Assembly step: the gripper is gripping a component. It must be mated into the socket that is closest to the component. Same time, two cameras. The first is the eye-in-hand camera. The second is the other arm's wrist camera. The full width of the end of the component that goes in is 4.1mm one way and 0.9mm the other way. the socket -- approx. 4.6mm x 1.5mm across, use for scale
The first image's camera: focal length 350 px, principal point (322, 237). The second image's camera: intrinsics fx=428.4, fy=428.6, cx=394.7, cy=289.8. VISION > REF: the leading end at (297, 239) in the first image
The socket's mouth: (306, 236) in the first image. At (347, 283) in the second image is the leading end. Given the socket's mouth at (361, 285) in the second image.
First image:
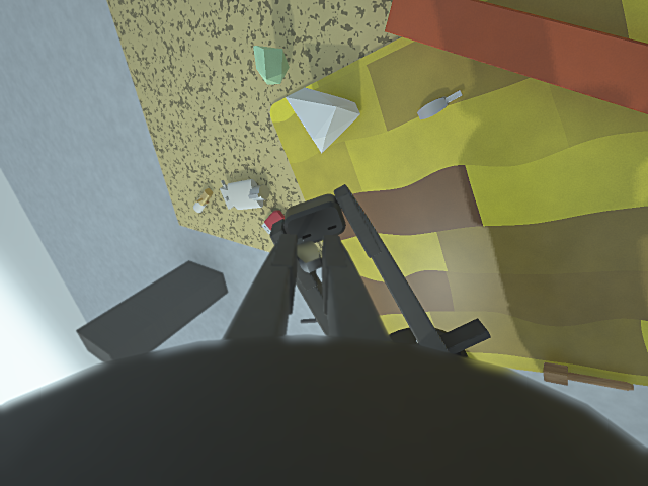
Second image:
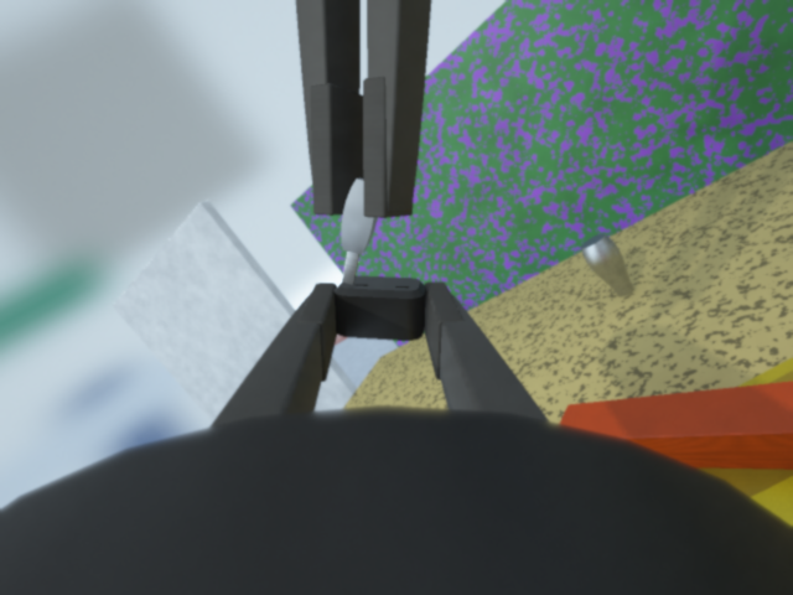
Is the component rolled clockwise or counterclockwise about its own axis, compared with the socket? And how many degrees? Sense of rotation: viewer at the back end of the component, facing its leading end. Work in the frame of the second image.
Unclear from this view: somewhere between 13° clockwise and 17° counterclockwise. I'd look again from closer, or from another side.
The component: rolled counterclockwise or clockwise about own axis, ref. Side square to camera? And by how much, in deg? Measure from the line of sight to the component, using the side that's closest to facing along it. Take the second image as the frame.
Hard to tell from this view: somewhere between 37° clockwise and 9° counterclockwise. A closer look or another angle would help.
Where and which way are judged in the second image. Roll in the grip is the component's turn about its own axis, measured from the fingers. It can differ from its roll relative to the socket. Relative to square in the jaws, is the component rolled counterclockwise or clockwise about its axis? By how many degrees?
Unclear from this view: probably between 5° counterclockwise and 36° counterclockwise. A closer look or another angle would help.
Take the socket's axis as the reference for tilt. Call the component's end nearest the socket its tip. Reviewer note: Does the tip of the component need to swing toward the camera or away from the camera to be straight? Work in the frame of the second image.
The tip needs to swing 3° toward the camera.
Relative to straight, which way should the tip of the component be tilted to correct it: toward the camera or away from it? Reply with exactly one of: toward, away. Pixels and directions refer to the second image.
toward
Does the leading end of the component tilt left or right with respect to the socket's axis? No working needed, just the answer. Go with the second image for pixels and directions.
Left
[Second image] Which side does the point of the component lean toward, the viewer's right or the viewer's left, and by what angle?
The viewer's left, 12°
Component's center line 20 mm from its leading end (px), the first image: (307, 254)
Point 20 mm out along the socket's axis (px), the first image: (307, 253)
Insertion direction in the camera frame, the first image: [-0.06, -0.38, 0.93]
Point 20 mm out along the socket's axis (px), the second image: (360, 222)
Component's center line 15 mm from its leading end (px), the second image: (356, 238)
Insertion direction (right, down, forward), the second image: [0.00, 0.95, 0.32]
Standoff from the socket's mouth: 0.6 mm
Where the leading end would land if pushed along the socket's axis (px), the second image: (347, 284)
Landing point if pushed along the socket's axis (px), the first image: (297, 239)
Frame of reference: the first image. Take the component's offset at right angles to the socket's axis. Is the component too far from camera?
Yes
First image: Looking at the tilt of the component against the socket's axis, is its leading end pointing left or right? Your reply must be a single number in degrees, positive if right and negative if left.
-12
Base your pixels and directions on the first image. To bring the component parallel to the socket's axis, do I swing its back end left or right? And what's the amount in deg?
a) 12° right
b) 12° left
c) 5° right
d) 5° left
b
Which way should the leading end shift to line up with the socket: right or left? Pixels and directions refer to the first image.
Right
